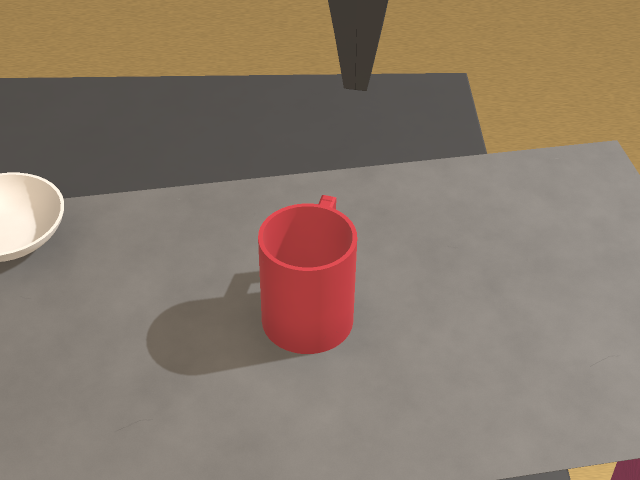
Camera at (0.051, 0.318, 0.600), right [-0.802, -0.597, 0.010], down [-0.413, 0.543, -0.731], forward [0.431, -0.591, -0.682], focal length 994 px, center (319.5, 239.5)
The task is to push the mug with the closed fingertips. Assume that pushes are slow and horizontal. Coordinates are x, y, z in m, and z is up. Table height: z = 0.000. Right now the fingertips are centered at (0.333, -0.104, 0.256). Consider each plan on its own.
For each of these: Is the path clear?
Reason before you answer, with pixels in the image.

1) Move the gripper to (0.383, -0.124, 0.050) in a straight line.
Path of the gripper's tip: (356, 85) to (309, 271)
Height above the table: 0.256 m to 0.050 m
Nothing is in the way.
Answer: Yes

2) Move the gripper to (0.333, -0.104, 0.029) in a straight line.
Path of the gripper's tip: (356, 85) to (346, 334)
Height above the table: 0.256 m to 0.029 m
After 0.197 m, a finger hits the mug at (334, 264).
Answer: No

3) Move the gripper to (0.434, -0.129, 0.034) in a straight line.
Path of the gripper's tip: (356, 85) to (264, 255)
Height above the table: 0.256 m to 0.034 m
After 0.183 m, a finger hits the mug at (277, 214).
Answer: No

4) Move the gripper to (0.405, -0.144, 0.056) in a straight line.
Path of the gripper's tip: (356, 85) to (303, 241)
Height above the table: 0.256 m to 0.056 m
After 0.190 m, a finger hits the mug at (299, 207).
Answer: No
